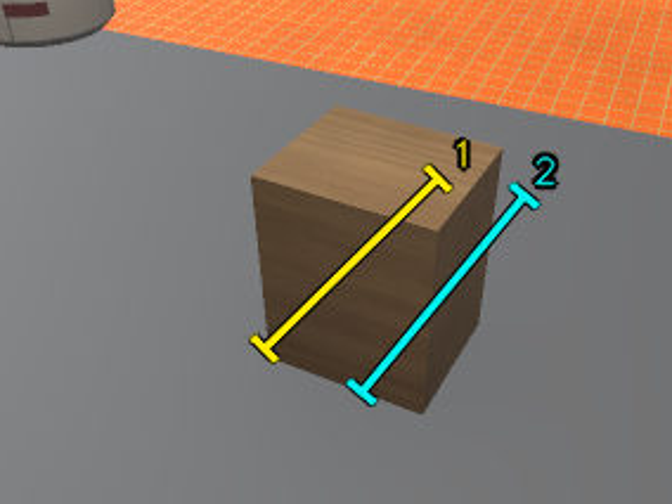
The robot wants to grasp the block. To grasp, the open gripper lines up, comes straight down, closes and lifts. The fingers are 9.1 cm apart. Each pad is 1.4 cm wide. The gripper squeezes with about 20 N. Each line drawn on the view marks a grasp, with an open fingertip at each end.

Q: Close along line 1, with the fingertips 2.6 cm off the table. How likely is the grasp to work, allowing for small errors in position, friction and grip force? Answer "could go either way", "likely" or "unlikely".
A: likely
